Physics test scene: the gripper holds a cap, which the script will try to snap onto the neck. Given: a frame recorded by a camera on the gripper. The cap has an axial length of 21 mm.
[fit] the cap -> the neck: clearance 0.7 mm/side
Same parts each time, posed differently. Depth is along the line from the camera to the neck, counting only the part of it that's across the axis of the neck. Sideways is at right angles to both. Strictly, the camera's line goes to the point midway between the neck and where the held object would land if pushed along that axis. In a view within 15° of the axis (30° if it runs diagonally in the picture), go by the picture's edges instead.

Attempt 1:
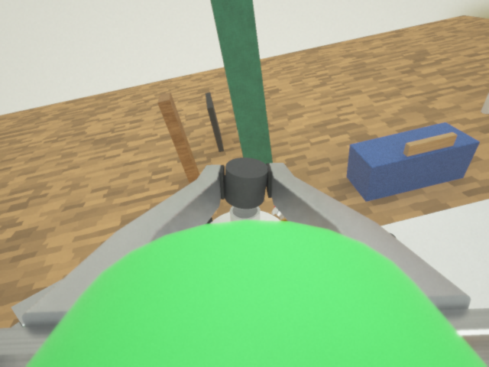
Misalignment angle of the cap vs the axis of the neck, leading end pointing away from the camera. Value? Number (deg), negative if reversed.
0

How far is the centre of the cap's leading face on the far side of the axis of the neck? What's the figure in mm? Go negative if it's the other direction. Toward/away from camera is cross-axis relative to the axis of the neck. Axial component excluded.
-1.9

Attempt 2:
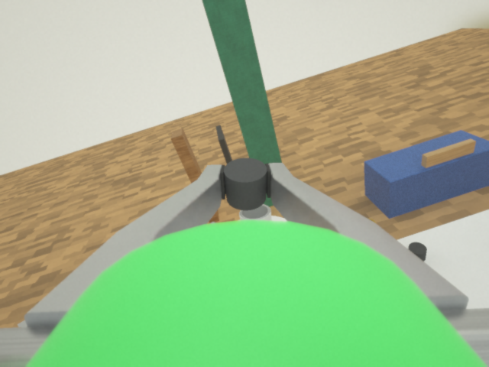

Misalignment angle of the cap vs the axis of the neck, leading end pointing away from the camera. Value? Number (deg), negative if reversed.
12

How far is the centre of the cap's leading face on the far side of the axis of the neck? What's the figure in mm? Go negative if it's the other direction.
4.6

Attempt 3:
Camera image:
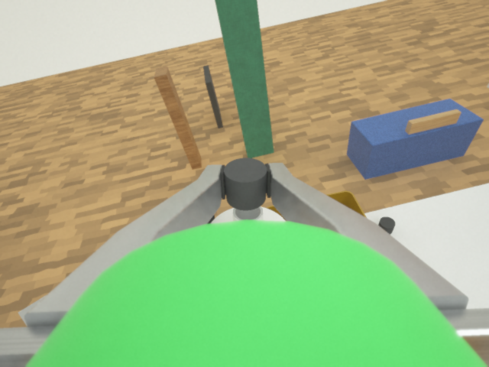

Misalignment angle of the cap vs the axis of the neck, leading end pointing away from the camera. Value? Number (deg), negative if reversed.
0

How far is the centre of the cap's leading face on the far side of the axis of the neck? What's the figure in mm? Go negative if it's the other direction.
2.3

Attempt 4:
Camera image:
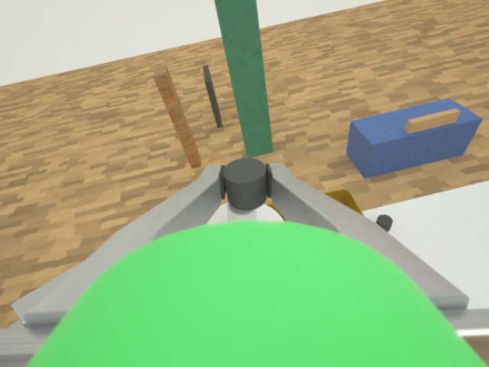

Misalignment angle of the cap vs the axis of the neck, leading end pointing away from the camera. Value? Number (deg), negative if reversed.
1

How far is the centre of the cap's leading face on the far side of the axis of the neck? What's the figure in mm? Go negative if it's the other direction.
-0.4

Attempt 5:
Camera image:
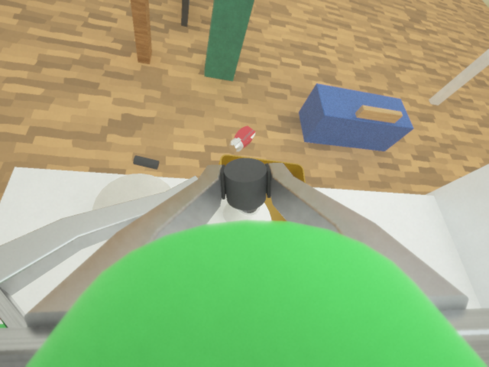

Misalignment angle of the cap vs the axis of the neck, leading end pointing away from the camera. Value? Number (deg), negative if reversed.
-3

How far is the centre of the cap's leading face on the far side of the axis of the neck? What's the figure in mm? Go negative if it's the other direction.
-2.2

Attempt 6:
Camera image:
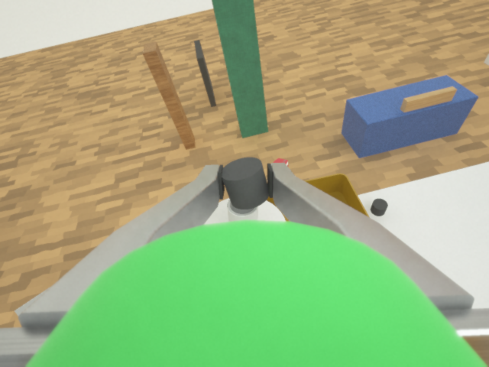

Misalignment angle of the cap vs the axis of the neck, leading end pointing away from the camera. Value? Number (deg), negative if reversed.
-9

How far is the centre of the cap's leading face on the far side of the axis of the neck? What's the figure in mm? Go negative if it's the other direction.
0.3

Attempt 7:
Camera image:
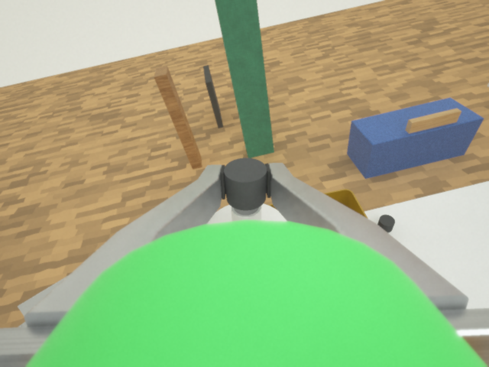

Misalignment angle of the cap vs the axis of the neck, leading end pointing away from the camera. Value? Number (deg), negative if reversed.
0

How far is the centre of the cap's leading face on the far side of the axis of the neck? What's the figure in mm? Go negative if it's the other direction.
-0.1

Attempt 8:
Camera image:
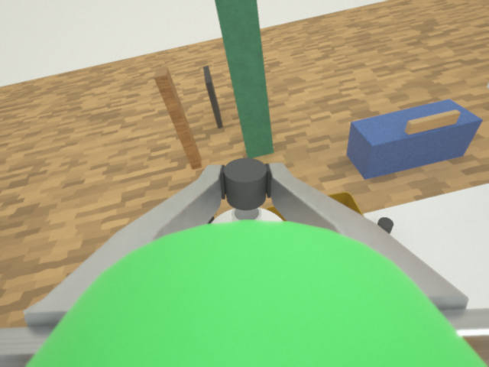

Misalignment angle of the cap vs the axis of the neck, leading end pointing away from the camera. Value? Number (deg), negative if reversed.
0

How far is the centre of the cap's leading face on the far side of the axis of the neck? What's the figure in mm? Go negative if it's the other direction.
0.0
